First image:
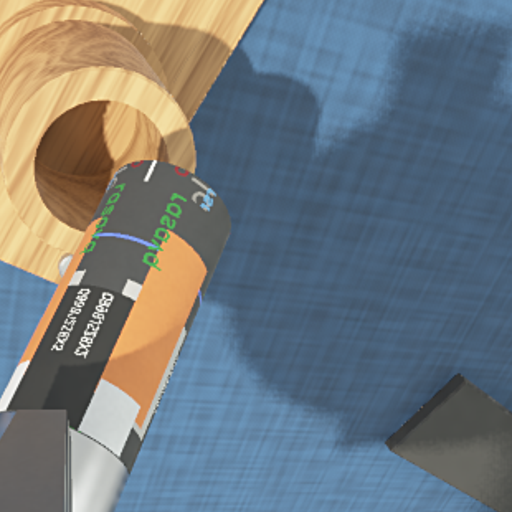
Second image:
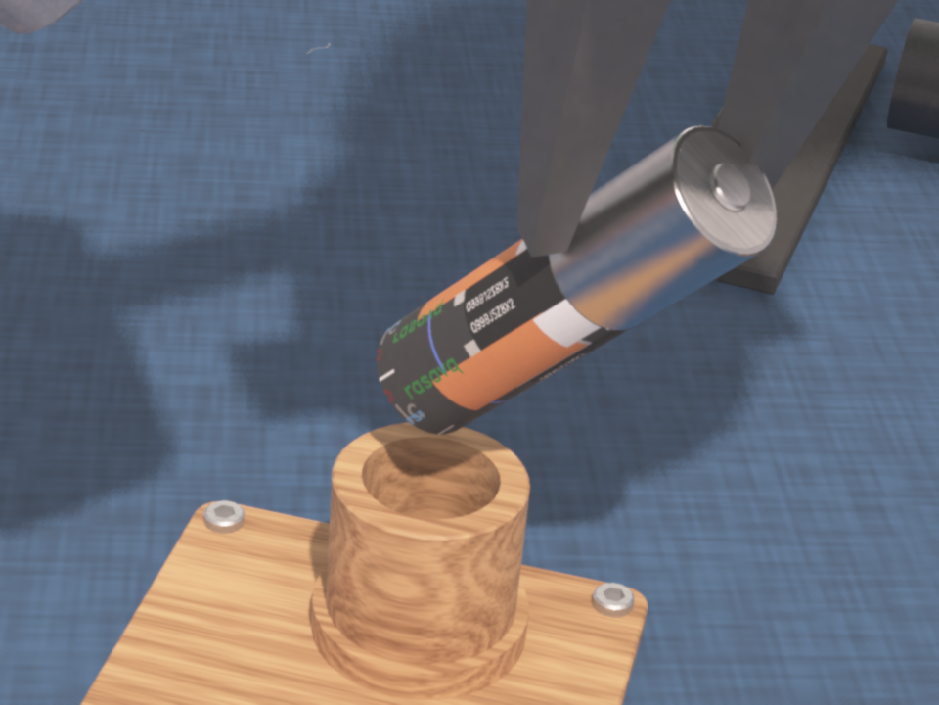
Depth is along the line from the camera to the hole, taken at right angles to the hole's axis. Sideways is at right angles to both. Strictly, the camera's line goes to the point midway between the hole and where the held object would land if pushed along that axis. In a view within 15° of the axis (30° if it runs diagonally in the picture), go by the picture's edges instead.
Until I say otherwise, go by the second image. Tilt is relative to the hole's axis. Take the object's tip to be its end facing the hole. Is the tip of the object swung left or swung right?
It's swung left.
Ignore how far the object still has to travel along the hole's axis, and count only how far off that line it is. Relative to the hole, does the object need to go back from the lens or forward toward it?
Forward toward the lens, 7.1 mm.
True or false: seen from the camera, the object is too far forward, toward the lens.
False
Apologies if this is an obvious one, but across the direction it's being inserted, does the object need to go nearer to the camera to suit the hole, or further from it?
nearer
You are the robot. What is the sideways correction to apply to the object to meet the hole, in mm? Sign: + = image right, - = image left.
+2.0 mm
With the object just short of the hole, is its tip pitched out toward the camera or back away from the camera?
Back away from the camera
